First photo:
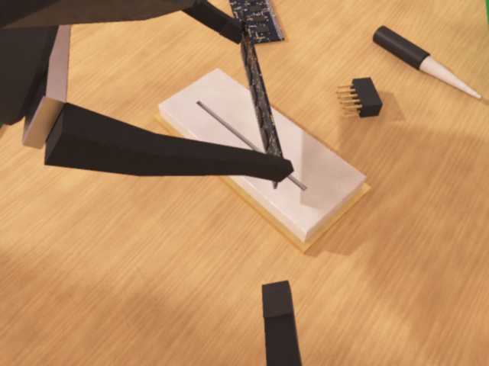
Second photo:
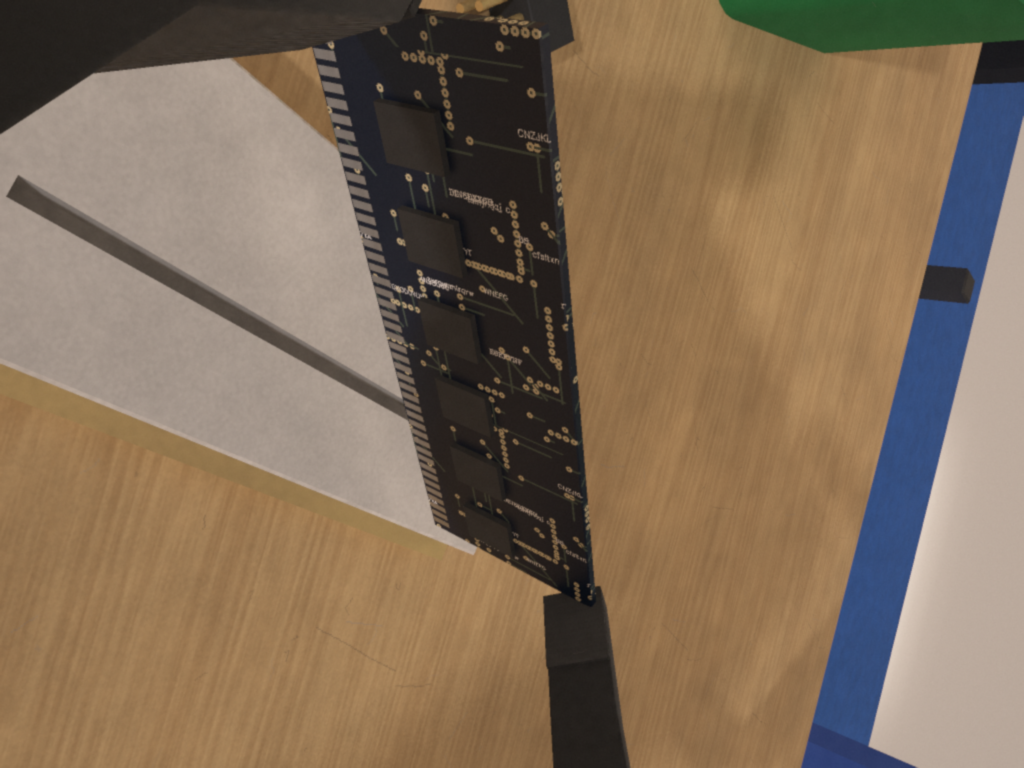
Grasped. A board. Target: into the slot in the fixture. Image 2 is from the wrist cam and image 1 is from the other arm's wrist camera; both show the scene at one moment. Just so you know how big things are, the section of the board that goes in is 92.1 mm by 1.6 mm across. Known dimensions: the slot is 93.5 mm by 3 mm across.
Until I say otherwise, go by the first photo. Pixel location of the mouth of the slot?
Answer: (247, 142)
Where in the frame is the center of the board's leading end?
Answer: (257, 116)
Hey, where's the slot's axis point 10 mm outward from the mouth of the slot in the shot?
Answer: (247, 131)
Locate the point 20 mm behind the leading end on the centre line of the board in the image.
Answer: (259, 95)
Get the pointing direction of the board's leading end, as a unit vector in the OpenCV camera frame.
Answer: [-0.03, 0.39, 0.92]
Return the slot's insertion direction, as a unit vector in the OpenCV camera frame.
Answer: [0.00, 0.55, 0.84]
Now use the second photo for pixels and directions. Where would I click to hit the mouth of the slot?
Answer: (294, 346)
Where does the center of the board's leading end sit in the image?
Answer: (385, 318)
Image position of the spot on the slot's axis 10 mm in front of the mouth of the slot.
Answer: (333, 356)
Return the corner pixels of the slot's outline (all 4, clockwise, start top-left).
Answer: (26, 179), (462, 433), (456, 447), (13, 201)
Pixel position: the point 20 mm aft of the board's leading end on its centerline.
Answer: (489, 359)
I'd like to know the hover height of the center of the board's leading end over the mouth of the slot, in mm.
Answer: 17.3 mm
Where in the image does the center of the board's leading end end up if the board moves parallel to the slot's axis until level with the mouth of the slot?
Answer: (314, 305)
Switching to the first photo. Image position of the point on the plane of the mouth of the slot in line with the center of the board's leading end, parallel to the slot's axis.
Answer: (256, 135)
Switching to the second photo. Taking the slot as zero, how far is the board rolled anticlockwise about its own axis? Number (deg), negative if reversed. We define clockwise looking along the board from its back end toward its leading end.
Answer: -32.2
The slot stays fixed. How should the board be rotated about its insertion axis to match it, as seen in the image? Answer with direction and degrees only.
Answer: counterclockwise 32.2 degrees
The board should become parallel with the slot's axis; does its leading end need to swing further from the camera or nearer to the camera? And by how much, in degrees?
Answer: Further, 7.0 deg
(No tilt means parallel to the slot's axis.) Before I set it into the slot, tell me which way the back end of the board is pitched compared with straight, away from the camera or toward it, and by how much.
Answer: Away from the camera by 7.0°
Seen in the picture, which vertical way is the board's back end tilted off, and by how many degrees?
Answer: Down, 7.7°
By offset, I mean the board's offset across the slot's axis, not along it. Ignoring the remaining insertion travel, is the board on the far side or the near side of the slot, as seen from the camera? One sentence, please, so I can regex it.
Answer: It is on the far side.
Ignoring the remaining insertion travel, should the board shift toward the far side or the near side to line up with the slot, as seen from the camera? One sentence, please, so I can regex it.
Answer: It should shift toward the near side.
